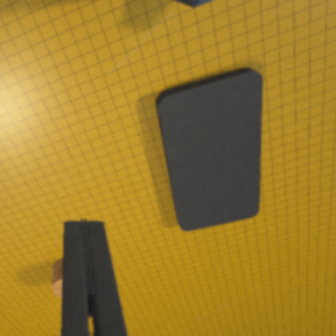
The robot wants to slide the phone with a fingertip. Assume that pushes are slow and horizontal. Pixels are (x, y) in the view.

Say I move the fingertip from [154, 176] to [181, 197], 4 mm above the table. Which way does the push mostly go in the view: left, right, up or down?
right

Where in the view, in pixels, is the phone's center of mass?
[212, 161]

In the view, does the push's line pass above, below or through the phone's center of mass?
Below it

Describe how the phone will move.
It slides, and turns counterclockwise by about 10° (seen from above).
